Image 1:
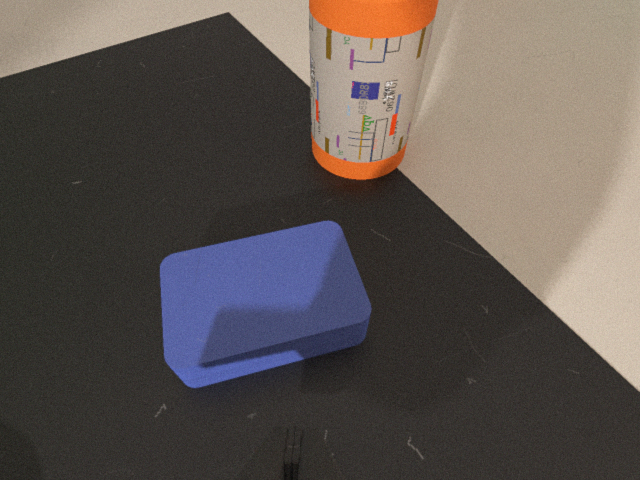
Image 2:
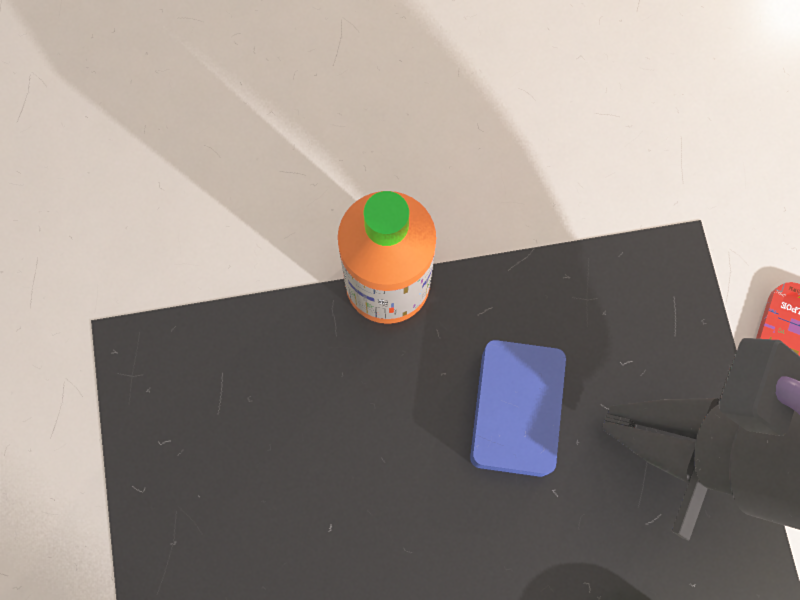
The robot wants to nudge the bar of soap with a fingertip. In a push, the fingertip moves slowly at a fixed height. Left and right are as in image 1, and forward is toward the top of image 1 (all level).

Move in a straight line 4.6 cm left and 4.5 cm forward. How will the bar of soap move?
It slides, and turns clockwise by about 25° (seen from above).
